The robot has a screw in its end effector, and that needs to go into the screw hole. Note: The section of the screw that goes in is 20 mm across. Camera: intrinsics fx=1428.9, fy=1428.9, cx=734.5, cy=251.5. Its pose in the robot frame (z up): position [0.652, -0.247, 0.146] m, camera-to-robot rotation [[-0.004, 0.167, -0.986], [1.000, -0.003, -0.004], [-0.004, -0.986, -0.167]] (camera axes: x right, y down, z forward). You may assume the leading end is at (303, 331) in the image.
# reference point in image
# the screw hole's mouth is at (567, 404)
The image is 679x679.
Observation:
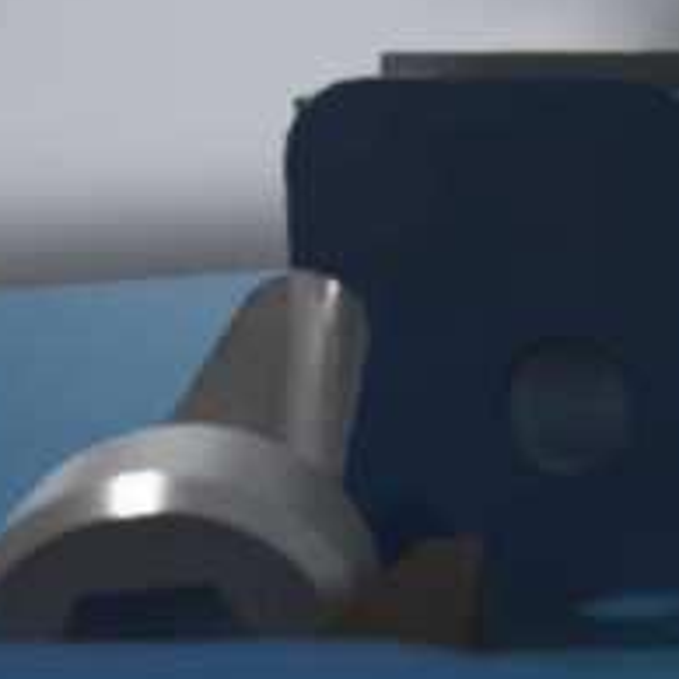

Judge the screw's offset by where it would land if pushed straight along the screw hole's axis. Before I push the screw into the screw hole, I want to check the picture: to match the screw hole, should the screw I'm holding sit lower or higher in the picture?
lower
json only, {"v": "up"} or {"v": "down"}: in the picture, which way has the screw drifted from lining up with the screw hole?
{"v": "up"}
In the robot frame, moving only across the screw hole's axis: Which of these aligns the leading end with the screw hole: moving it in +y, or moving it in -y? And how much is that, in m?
0.0374 m +y
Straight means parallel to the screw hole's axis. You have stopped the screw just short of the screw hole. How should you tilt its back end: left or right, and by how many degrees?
Left, 12°
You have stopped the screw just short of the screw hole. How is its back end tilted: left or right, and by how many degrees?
Right, 12°
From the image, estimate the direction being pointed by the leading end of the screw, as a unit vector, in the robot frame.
[-0.98, -0.21, -0.01]
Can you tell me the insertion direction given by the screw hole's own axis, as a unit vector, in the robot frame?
[-1.00, 0.00, 0.00]
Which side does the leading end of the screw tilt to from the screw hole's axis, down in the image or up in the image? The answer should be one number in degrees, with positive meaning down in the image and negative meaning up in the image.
0
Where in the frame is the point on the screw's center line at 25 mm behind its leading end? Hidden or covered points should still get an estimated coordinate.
(287, 370)
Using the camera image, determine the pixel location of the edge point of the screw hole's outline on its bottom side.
(568, 460)
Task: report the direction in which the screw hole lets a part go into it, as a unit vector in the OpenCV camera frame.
[0.00, -0.17, 0.99]
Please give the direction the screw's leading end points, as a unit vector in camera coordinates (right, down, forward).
[-0.21, -0.16, 0.97]
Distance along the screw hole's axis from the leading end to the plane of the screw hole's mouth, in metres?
0.0232 m
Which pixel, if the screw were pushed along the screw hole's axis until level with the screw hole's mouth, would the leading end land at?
(344, 301)
